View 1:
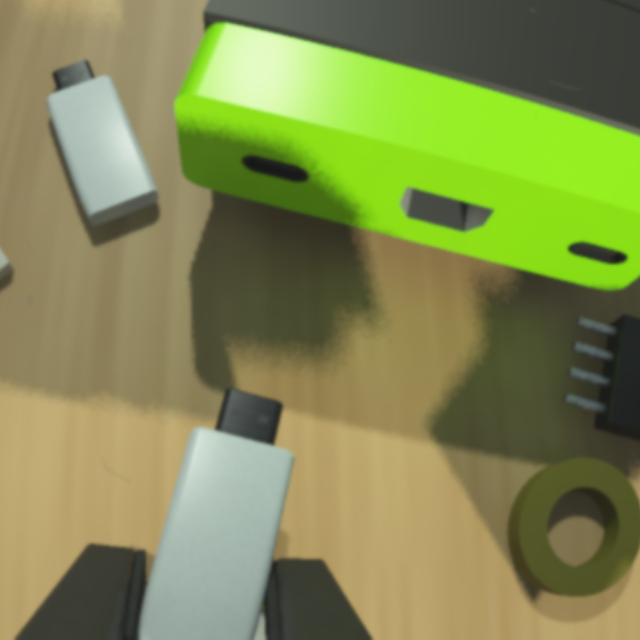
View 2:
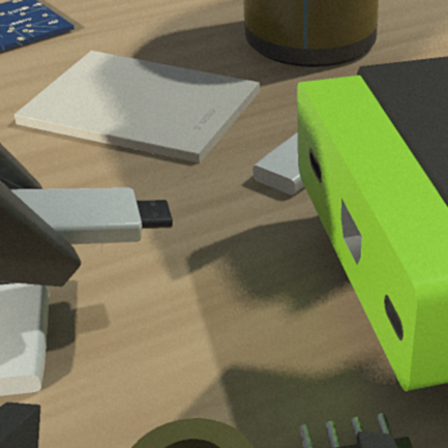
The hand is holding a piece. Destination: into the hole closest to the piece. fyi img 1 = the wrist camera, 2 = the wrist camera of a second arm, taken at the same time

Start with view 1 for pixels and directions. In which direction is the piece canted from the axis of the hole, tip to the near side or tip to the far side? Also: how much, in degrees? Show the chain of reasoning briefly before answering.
If it were straight, the piece would be seen about 78° from end-on
It's seen about 69° from end-on
Its rear end leans 78 - 69 = 9° to the near side, so its tip points to the far side
=> far side, 9°
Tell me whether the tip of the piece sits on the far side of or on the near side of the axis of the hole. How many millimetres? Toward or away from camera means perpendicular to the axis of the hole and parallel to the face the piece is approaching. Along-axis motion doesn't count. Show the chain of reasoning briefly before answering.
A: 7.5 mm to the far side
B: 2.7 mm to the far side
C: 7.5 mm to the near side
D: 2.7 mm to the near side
View 1: tip at (254, 396), hole at (275, 168)
View 2: tip at (169, 213), hole at (315, 165)
Let g be the gap along the axis, d the offset away from view 1's camera, and s the offset to the right in view 1
s ≈ 6.1 mm
In view 1 it looks 30.6 mm out along the axis: 0.86 g + 0.51 d - 0.02 s = 30.6
In view 2 it looks 5.8 mm across the axis (down is positive): 0.8 d + 0.6 s = 5.8
Solving: g = 34.1 mm, d = 2.7 mm
=> B
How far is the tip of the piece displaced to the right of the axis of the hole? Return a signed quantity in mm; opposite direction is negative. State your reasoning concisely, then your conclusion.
Tip at (254, 396), hole at (275, 168)
Gap along the axis ≈ 34.1 mm
Pushed straight in, it lands at (310, 188)
Its miss has a component of 39.4 px right
Scale that way ≈ 6.45 px/mm
Offset = 39.4 / 6.45 = 6.1 mm
=> 6.1
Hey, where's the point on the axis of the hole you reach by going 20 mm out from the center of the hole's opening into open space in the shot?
(239, 286)
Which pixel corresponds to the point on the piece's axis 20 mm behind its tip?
(219, 535)
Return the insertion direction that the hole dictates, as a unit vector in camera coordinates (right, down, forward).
[0.23, -0.86, 0.46]
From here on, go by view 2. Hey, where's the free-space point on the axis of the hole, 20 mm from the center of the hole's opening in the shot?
(228, 177)
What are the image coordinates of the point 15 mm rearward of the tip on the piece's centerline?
(97, 215)
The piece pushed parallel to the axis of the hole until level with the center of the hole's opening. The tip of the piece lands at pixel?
(322, 191)
